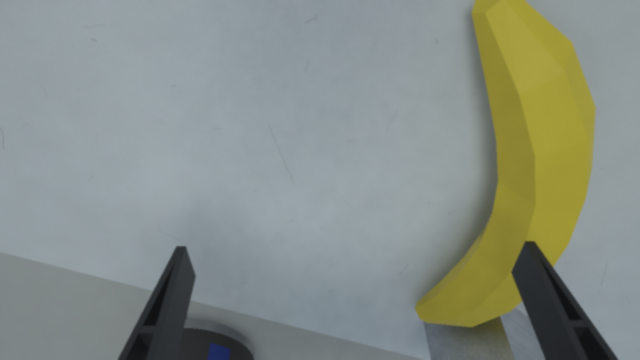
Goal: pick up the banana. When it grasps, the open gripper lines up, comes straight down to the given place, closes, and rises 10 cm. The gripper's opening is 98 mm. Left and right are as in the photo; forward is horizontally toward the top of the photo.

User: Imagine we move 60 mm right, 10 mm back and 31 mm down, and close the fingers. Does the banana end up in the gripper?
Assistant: Yes.
